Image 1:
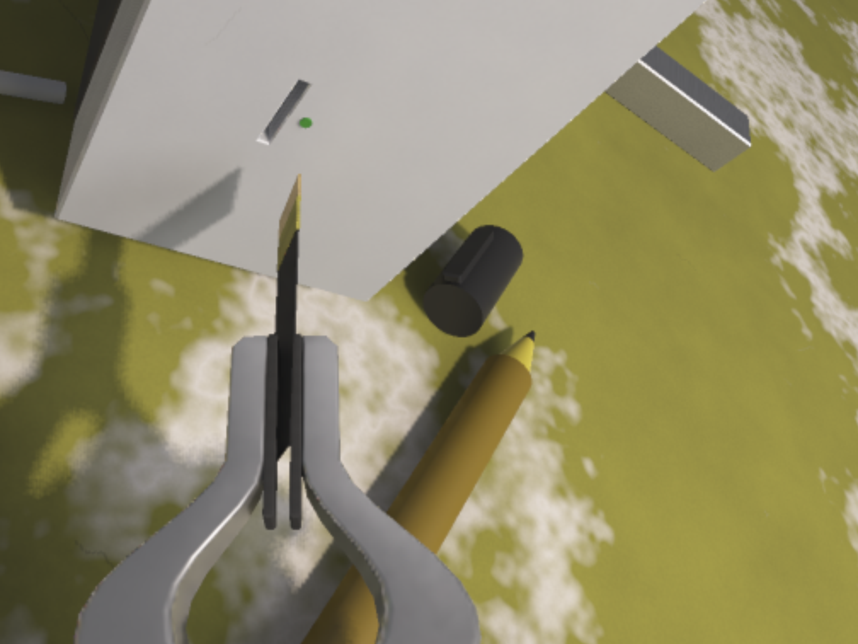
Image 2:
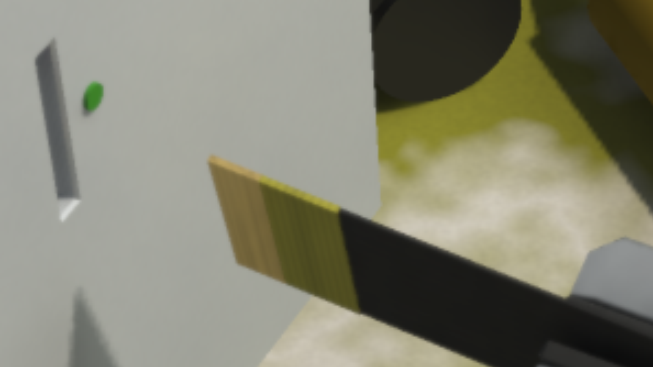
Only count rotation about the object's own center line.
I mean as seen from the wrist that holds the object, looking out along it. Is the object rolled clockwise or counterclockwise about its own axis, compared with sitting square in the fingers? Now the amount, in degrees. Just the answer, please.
Clockwise, 15.1°
